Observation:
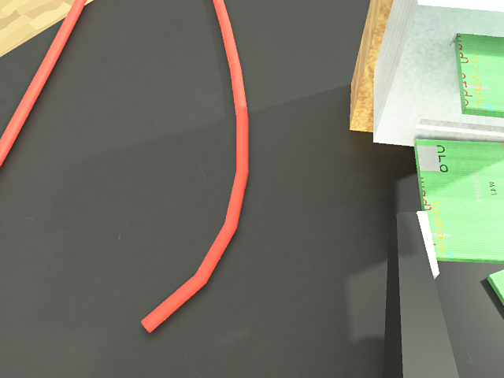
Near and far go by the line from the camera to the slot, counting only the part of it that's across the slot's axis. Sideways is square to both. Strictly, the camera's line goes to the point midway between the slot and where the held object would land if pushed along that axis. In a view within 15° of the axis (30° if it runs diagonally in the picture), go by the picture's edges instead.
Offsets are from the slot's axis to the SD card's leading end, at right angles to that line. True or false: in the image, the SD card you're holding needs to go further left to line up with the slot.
False

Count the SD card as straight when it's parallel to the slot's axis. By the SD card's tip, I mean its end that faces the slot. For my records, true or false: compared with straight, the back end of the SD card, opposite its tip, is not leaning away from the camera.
False

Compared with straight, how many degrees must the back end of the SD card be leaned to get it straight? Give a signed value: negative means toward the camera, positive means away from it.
-3°

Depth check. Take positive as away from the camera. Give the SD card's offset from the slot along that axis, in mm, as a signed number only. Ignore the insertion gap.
+2

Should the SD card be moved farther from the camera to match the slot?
No

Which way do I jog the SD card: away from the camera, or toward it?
toward

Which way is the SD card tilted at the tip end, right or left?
Left

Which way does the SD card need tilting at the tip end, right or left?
Right
